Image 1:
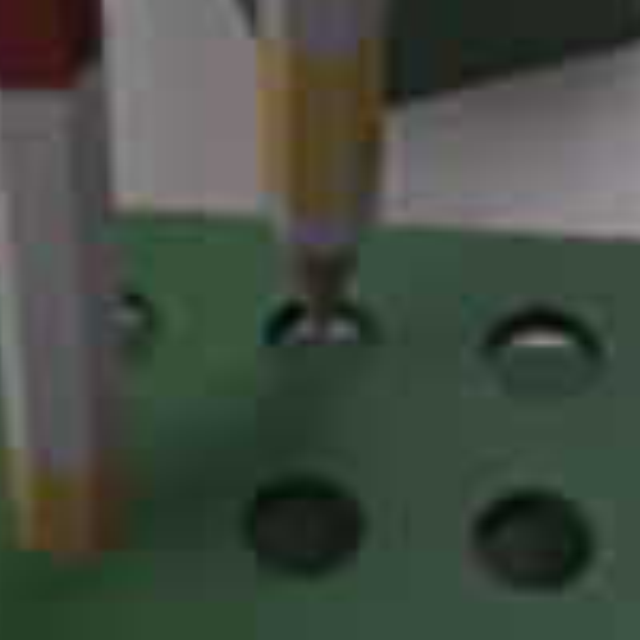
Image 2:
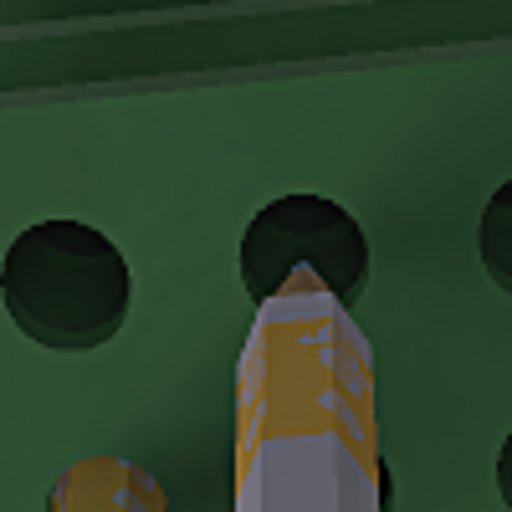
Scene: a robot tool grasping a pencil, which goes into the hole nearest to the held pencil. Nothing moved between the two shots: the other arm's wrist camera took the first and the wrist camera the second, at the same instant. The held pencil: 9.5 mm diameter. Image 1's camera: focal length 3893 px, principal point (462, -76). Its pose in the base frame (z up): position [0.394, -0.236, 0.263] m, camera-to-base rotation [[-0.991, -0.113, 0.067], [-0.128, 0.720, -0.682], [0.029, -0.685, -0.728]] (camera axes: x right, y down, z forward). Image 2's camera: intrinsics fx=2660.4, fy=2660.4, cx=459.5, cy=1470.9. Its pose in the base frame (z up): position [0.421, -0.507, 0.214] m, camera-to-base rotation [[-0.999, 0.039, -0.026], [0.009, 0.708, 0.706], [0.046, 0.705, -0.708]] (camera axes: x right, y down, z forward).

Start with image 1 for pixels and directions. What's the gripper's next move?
It's lined up and straight, so guide it straight in.
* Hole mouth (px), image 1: (321, 342)
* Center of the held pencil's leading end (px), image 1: (321, 334)
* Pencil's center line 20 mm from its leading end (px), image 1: (321, 180)
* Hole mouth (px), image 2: (304, 261)
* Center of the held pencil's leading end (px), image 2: (304, 267)
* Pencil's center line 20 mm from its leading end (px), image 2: (305, 375)
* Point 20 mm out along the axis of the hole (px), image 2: (305, 369)
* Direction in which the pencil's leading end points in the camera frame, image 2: [-0.05, -0.70, 0.71]
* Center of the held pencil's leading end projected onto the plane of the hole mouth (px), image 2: (304, 262)
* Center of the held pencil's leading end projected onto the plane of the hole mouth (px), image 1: (321, 342)
